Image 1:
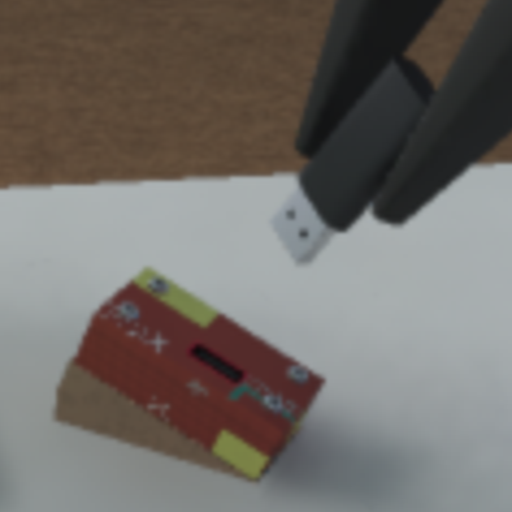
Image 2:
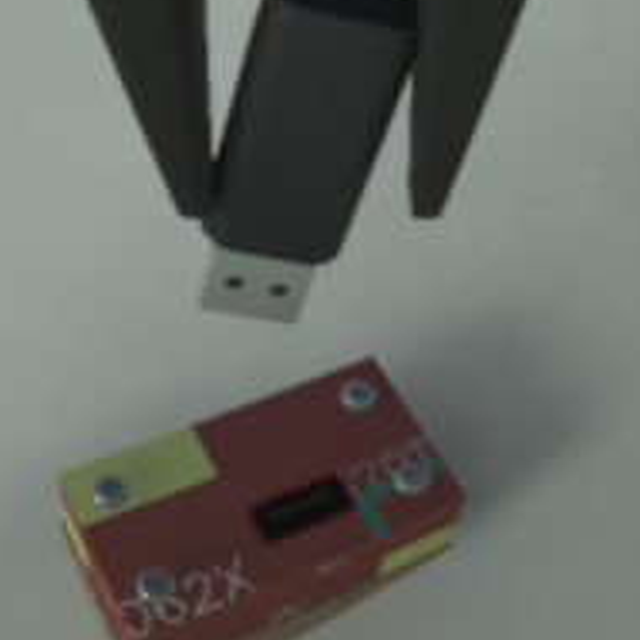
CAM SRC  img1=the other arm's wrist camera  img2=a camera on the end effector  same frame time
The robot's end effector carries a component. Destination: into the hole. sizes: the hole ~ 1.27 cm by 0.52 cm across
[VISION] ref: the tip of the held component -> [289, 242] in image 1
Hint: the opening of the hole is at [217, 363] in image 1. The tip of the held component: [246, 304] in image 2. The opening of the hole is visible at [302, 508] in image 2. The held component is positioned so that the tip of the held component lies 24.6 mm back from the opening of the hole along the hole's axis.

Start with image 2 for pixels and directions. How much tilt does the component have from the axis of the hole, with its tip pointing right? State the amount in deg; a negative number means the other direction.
-9.5
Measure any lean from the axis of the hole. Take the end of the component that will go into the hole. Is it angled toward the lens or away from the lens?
Toward the lens
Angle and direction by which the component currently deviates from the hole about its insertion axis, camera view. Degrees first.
28.3° clockwise
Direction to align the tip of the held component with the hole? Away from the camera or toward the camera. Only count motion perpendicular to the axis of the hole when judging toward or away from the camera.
Toward
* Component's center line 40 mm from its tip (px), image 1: [407, 103]
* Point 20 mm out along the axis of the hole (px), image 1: [254, 291]
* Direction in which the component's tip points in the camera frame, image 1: [-0.53, 0.54, 0.65]
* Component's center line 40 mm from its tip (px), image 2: [336, 35]
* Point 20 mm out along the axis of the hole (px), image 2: [315, 429]
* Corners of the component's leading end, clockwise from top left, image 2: [198, 282], [295, 299], [295, 327], [196, 309]
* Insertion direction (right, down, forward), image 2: [-0.10, 0.71, 0.69]
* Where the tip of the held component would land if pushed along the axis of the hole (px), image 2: [239, 413]
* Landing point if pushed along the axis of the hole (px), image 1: [243, 330]
